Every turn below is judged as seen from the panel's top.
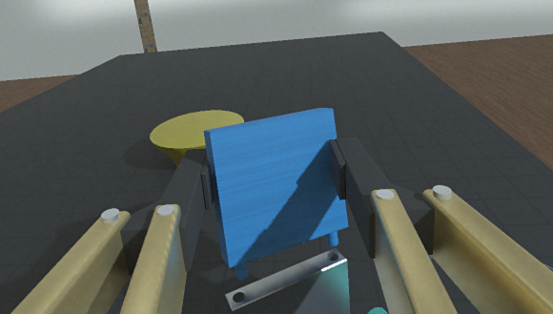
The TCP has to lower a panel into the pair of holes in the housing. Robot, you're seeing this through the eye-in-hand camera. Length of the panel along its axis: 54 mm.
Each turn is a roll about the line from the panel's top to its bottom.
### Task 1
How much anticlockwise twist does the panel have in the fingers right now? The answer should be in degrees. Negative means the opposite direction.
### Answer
24
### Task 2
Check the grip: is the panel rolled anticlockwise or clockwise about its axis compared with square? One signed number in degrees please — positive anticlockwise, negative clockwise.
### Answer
24
